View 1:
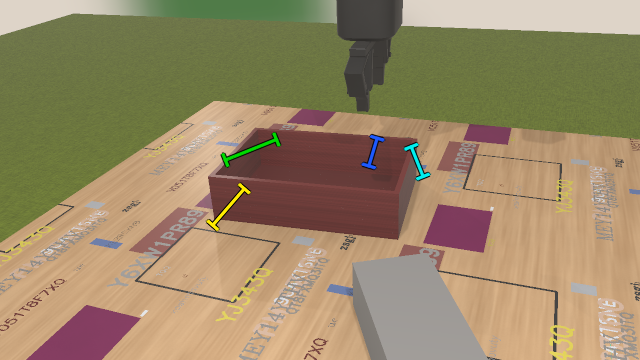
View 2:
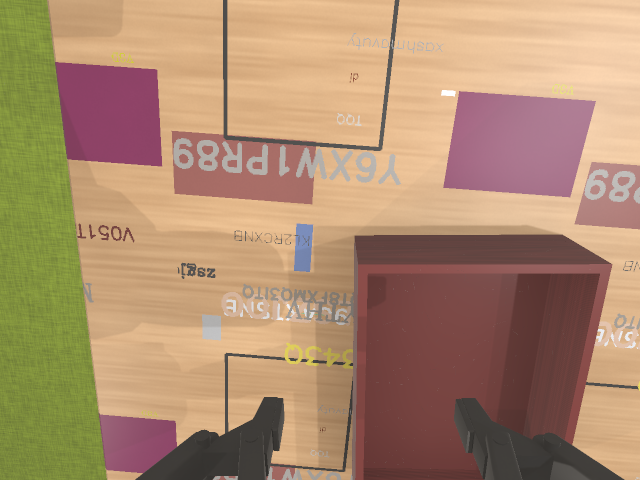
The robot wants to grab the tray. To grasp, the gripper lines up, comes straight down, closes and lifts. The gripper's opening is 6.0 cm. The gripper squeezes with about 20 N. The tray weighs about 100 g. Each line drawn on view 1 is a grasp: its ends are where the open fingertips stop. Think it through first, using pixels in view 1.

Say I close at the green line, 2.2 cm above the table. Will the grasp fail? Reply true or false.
Open fingertips: [225, 160] and [276, 139]
Way in: clear.
The fingers overlap it by 1.7 cm from their tips.
They meet a corner or a slope.
That's too steep for friction to hold.
Answer: true
